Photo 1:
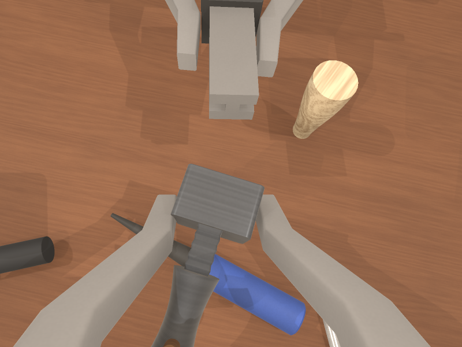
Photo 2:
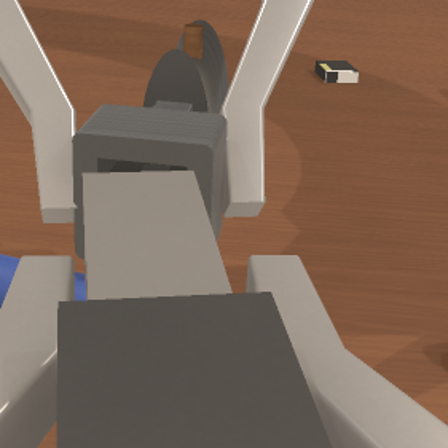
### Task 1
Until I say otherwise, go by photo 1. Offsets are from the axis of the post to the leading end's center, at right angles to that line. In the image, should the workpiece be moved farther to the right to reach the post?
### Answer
Yes
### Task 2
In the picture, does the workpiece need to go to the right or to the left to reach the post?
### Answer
It needs to go to the right.
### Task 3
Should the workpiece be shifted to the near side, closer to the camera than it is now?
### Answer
Yes
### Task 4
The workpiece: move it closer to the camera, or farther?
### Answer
Closer
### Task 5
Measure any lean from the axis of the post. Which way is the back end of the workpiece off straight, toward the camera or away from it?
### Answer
Away from the camera, by 2°.
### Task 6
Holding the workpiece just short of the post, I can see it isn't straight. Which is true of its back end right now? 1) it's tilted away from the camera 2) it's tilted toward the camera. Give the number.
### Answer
1
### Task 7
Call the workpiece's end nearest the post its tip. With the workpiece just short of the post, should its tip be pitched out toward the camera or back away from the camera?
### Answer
Back away from the camera
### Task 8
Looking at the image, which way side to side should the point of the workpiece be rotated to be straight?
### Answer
Left
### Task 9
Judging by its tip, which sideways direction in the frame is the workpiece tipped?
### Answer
Right
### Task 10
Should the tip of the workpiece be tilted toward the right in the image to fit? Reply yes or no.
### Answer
no
